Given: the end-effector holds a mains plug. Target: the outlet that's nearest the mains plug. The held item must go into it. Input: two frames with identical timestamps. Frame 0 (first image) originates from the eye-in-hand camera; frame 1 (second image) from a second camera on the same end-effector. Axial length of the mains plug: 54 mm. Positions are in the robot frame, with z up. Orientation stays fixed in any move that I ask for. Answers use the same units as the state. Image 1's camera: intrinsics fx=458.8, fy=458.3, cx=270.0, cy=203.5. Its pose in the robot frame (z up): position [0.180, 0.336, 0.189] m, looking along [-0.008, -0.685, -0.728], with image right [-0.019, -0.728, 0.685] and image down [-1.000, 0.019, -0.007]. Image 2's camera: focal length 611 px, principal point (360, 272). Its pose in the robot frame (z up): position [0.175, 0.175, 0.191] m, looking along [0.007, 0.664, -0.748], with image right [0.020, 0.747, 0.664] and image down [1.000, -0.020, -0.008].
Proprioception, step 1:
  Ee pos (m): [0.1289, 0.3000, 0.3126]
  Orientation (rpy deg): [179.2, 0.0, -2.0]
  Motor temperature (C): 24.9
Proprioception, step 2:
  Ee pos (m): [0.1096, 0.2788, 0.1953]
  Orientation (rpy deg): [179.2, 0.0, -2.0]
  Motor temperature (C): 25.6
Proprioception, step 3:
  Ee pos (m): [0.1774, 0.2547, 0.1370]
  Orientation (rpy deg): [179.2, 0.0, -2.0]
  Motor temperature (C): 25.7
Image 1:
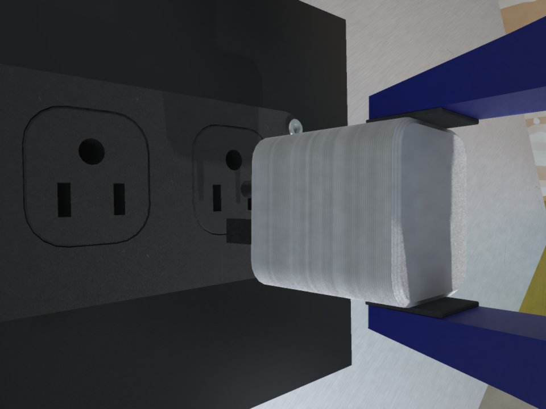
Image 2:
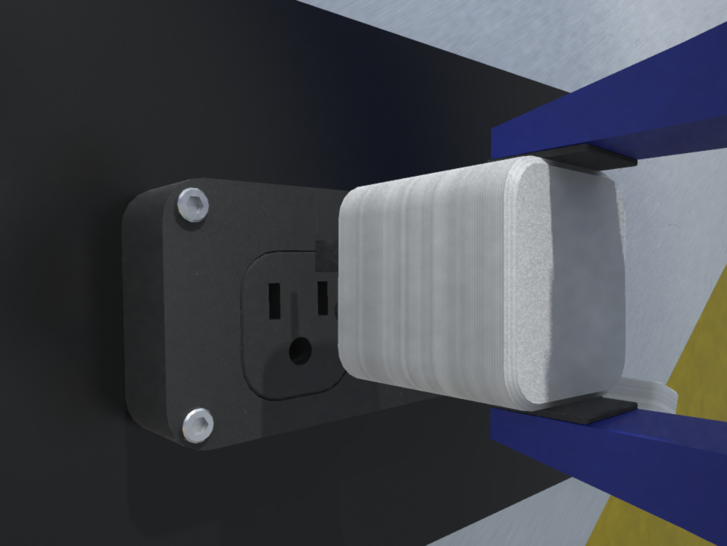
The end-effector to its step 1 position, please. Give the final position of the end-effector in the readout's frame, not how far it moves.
[0.1289, 0.3000, 0.3126]

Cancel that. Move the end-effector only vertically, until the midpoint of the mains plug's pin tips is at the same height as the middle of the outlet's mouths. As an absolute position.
[0.1774, 0.2547, 0.1274]

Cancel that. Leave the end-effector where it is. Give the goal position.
[0.1774, 0.2547, 0.1370]
